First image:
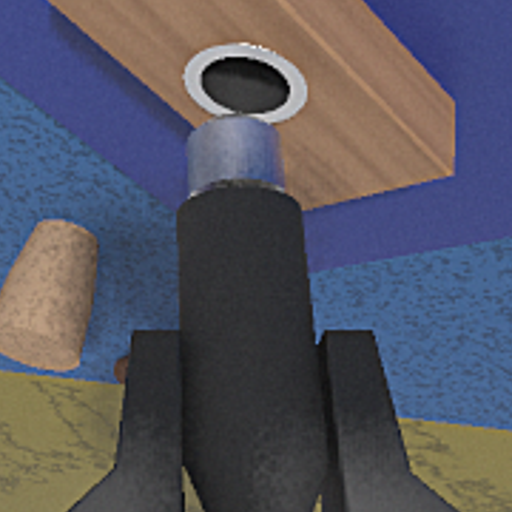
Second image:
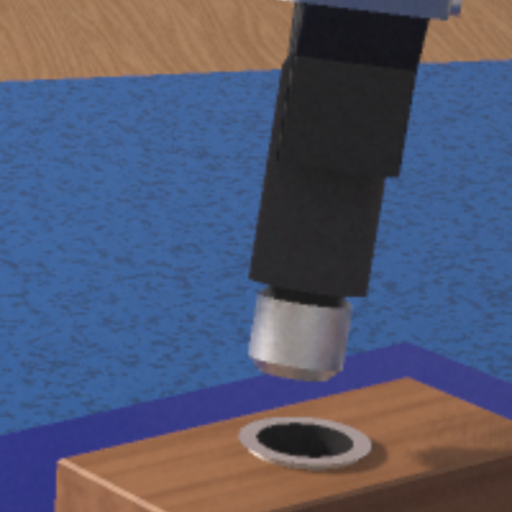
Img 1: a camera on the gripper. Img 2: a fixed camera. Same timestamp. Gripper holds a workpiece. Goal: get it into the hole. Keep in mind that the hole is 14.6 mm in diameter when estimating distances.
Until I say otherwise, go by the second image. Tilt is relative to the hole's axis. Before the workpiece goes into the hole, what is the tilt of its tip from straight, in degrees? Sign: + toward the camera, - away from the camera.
+13°
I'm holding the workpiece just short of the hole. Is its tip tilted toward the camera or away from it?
Toward the camera.
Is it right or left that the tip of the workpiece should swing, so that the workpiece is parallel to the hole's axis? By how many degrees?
Right, 5°
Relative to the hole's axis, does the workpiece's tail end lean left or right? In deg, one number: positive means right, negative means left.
5
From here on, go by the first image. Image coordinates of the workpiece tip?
(233, 129)
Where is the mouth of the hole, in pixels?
(244, 86)
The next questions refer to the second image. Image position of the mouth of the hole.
(304, 440)
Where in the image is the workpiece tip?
(293, 375)
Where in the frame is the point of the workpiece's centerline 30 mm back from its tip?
(323, 184)
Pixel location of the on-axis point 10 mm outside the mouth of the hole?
(309, 380)
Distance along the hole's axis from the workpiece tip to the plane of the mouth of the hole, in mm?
11 mm
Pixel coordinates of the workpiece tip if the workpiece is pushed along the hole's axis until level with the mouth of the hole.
(288, 439)
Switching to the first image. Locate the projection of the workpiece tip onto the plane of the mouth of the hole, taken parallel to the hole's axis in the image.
(244, 76)
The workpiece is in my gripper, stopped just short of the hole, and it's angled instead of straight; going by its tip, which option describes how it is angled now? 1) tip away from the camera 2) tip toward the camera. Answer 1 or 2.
2
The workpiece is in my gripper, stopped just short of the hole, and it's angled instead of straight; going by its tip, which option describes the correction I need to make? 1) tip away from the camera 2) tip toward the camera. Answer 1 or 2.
1
